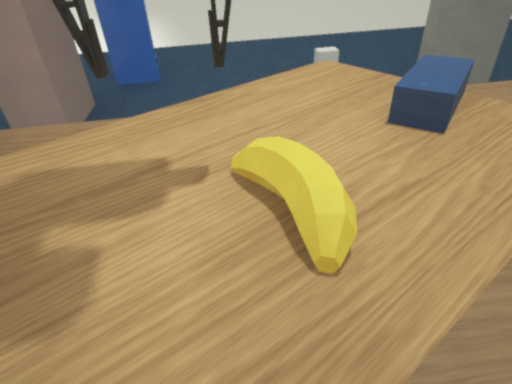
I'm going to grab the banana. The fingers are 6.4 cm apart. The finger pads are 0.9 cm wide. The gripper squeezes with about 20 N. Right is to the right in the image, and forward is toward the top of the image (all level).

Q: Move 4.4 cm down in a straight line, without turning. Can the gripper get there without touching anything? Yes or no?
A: Yes
